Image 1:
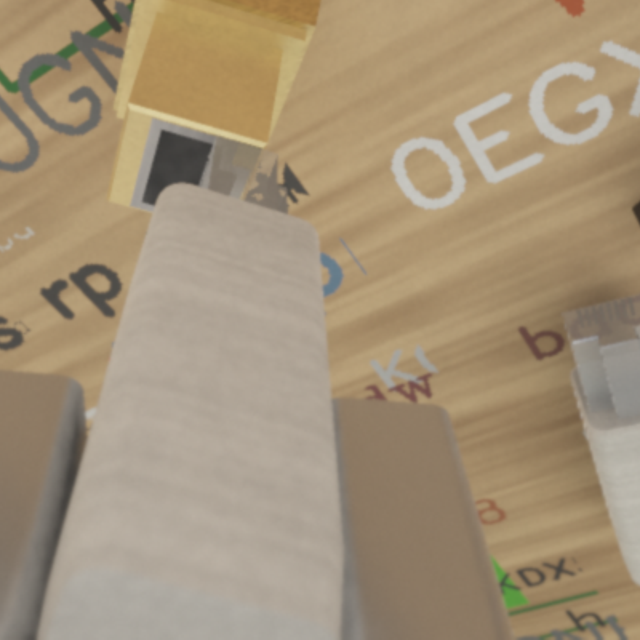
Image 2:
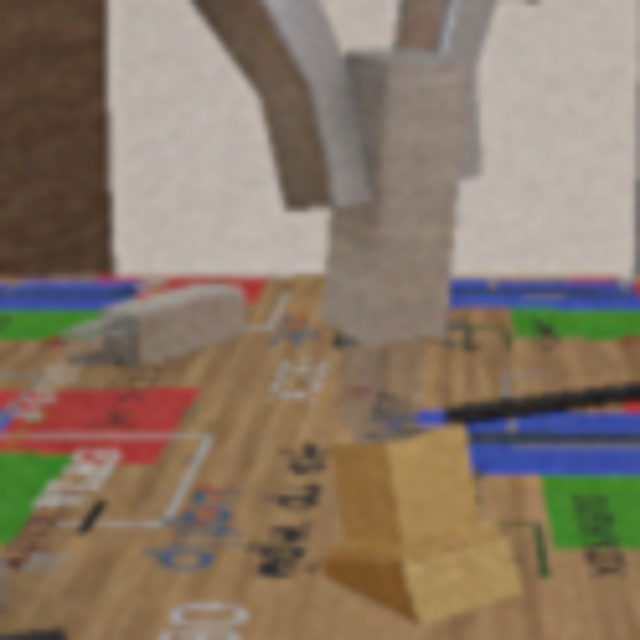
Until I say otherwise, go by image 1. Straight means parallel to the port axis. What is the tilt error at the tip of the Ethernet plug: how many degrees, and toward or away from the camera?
21.0° away from the camera

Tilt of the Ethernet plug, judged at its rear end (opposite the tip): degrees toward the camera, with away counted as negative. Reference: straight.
21.0°

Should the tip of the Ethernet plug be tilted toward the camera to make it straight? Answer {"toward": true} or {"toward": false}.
{"toward": true}

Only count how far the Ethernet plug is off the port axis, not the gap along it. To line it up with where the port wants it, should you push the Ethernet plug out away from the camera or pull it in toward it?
Push out

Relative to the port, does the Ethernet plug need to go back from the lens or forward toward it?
Back from the lens, 1.9 mm.

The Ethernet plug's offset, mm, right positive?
5.4 mm
